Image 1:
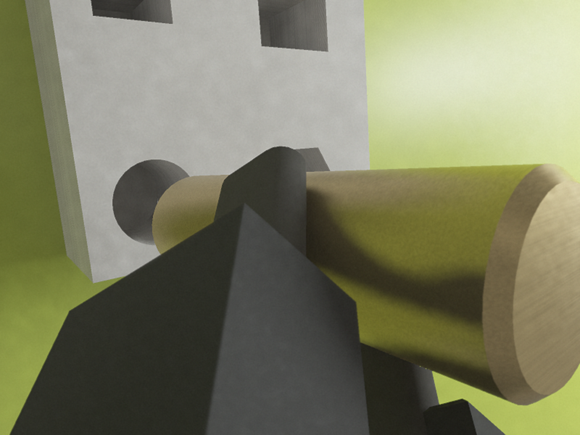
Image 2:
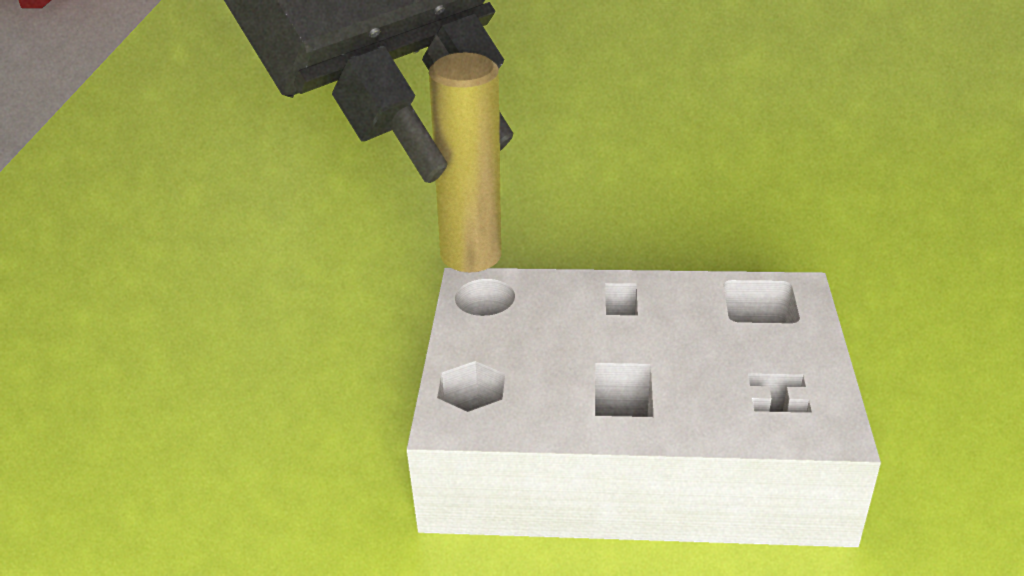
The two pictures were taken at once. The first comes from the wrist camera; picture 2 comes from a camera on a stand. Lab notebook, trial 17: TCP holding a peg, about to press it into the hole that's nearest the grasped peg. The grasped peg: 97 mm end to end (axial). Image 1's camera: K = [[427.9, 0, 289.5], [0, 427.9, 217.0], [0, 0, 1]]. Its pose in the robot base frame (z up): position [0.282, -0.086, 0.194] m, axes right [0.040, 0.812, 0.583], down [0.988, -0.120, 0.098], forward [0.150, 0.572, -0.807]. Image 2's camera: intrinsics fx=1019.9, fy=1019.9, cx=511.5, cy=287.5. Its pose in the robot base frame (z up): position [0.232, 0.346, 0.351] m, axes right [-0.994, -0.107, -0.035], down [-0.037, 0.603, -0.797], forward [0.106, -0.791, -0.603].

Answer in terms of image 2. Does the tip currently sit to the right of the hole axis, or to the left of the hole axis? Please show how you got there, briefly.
Tip at (471, 256), hole at (484, 296)
Gap along the axis ≈ 25.7 mm
Pushed straight in, it lands at (474, 300)
Its miss has a component of 10.9 px to the left
Scale that way ≈ 2.08 px/mm
Offset = 10.9 / 2.08 = 5.2 mm
=> left
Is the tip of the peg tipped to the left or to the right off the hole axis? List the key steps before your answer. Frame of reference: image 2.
Tip at (471, 256)
50 mm back along its center line: (467, 164)
If it were straight, that would be at (464, 162)
The difference has a component of 3.1 px to the right
At about 2.3 px/mm, that's 3.1 / 2.3 = 1.3 mm
Its back end leans asin(1.3 / 50) = 1° that way, so its tip points to the left
=> left
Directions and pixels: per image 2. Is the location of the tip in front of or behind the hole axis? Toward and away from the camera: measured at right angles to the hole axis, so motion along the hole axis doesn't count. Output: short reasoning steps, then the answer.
Image 2: tip at (471, 256), hole at (484, 296)
Image 1: tip at (197, 224), hole at (157, 202)
Let g be the gap along the axis, d the offset away from image 2's camera, and s the offset to the right in image 2
s ≈ -5.2 mm
In image 2 it looks 19.2 mm out along the axis: 0.79 g + 0.61 d = 19.2
In image 1 it looks 12.2 mm out along the axis: 0.33 g - 0.84 d - 0.44 s = 12.2
Solving: g = 25.6 mm, d = -1.7 mm
=> in front
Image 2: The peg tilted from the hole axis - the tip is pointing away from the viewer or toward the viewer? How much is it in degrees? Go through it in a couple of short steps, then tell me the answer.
If it were straight, the peg would be seen about 55° from end-on
It's seen about 53° from end-on
Its back end leans 55 - 53 = 2° toward the viewer, so its tip points away from the viewer
=> 2 degrees away
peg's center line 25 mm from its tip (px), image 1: (241, 231)
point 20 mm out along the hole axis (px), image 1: (180, 207)
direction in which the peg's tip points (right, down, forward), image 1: [-0.61, -0.06, 0.79]
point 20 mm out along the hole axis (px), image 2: (482, 263)
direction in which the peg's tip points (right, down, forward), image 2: [0.01, 0.78, 0.63]
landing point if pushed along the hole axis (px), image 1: (166, 215)
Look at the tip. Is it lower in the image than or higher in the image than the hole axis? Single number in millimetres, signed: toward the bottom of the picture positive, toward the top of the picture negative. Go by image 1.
+3.6
